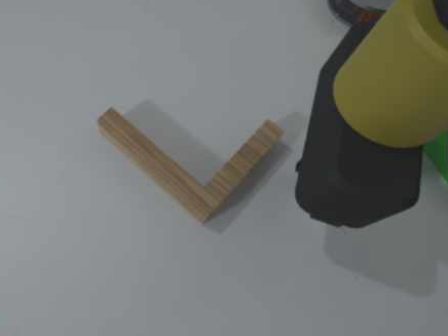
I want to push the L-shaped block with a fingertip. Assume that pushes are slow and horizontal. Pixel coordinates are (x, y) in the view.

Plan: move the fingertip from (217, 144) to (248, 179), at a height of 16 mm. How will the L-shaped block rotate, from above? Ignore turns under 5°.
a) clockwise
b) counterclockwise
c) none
a
